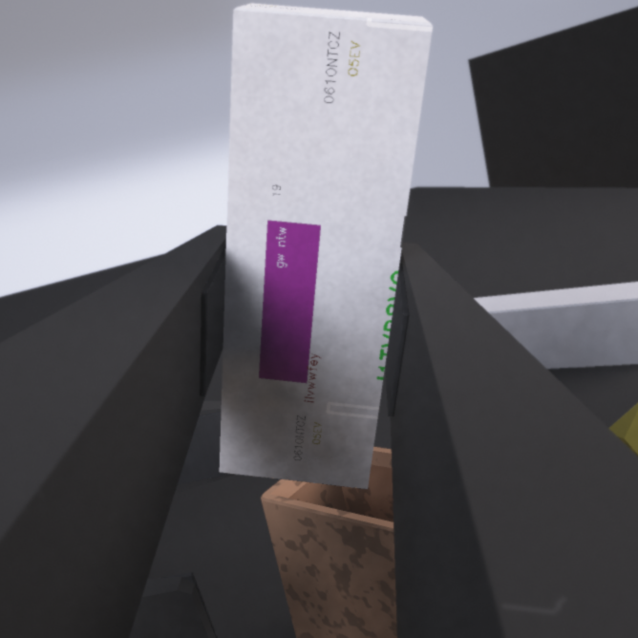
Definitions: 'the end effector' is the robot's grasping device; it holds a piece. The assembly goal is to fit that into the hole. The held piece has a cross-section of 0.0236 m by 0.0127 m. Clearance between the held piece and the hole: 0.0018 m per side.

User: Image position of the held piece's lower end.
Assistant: (296, 456)
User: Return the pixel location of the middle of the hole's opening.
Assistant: (365, 479)
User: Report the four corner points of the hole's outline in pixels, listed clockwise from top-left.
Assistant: (284, 490), (333, 449), (450, 468), (405, 517)
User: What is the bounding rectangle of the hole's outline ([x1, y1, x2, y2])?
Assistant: [284, 449, 450, 517]
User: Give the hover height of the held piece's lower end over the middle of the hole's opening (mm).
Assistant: 13.6 mm
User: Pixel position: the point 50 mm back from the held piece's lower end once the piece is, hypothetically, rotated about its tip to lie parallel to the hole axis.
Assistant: (225, 159)
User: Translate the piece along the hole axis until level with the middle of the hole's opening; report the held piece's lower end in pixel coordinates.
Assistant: (313, 528)
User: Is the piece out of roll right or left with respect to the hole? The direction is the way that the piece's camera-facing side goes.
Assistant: right
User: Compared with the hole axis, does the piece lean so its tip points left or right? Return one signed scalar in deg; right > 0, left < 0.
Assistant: -15.5
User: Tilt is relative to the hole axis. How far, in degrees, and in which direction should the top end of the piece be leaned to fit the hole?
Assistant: 15.5° to the left
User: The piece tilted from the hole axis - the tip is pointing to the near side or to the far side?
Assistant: far side
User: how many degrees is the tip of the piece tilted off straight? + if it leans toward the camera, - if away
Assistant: -13.9°
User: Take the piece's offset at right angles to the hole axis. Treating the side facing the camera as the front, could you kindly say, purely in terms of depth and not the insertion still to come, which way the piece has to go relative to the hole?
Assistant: Toward the back
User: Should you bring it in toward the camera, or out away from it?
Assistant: Out away from it
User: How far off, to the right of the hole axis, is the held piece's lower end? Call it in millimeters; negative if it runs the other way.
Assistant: -10.9
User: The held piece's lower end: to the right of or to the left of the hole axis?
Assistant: left
